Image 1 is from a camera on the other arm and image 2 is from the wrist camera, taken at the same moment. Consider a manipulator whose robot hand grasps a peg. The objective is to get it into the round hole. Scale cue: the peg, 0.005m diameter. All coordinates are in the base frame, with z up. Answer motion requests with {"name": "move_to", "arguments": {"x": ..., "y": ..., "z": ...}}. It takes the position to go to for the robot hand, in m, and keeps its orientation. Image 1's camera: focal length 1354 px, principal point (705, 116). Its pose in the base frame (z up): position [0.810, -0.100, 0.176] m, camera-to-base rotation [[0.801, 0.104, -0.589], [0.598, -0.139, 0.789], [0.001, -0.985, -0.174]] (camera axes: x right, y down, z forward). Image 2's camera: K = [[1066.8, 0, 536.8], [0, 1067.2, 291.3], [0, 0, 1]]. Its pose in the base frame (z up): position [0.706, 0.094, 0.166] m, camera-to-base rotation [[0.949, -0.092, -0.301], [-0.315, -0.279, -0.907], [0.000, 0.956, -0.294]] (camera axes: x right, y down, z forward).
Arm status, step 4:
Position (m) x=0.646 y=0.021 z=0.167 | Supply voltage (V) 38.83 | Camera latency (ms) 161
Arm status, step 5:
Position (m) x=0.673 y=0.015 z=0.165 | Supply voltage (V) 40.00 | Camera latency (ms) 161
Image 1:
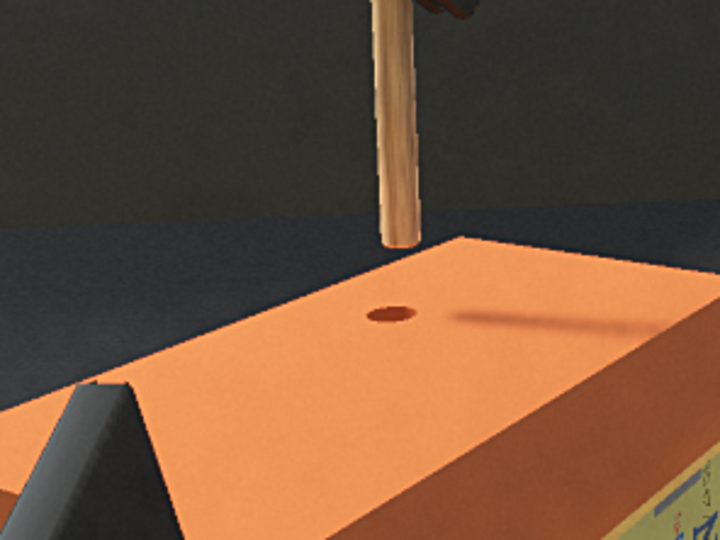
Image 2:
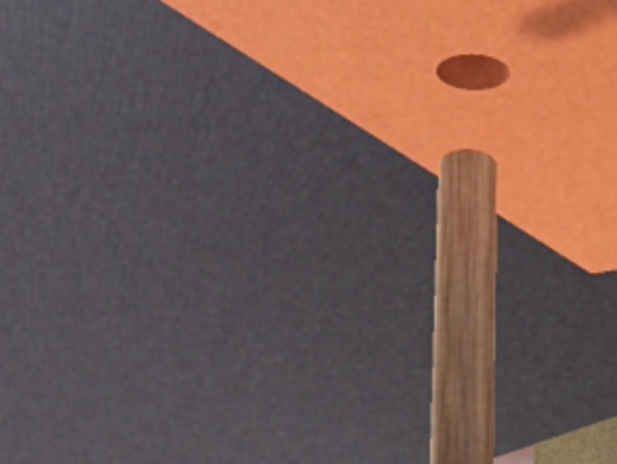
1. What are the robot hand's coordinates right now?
x=0.673 y=0.015 z=0.165
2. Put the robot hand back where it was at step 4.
{"name": "move_to", "arguments": {"x": 0.646, "y": 0.021, "z": 0.167}}
